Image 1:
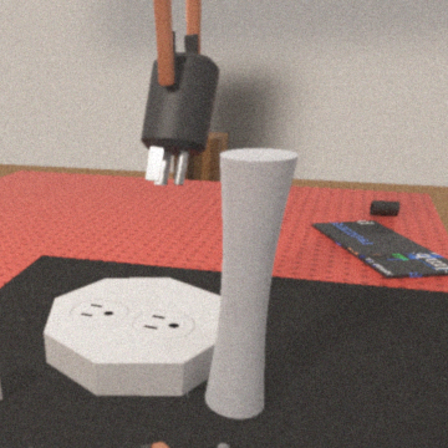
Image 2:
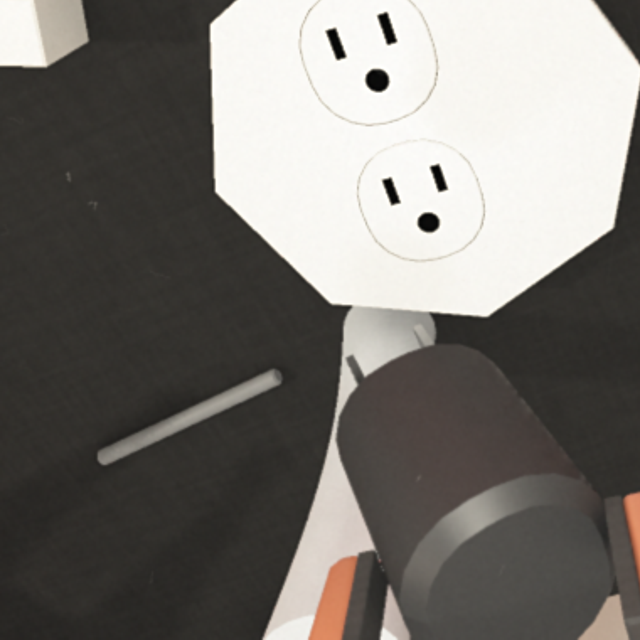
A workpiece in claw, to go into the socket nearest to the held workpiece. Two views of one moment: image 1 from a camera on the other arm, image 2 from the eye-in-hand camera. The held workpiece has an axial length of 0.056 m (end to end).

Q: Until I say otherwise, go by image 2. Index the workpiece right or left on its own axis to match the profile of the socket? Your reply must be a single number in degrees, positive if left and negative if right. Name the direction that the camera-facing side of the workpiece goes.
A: 1
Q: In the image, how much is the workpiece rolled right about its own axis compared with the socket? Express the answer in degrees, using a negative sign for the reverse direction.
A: 1
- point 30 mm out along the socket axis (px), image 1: (164, 273)
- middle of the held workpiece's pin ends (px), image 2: (397, 376)
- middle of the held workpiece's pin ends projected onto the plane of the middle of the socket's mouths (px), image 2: (421, 203)
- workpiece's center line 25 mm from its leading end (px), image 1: (175, 130)
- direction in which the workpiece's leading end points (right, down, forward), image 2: [-0.37, -0.34, 0.86]
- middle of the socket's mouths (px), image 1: (163, 323)
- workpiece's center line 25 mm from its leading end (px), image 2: (442, 455)
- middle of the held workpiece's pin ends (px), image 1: (166, 184)
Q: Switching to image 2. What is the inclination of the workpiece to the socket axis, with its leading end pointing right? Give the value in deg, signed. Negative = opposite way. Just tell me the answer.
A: -20
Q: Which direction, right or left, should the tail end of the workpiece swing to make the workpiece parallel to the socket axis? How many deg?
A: 20° left
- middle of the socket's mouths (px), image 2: (421, 202)
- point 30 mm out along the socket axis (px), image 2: (413, 256)
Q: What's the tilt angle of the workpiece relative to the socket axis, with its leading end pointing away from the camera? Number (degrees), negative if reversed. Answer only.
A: 8
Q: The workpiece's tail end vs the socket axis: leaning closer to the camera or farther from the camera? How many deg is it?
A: 8° closer
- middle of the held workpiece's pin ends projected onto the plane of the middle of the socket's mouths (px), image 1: (163, 323)
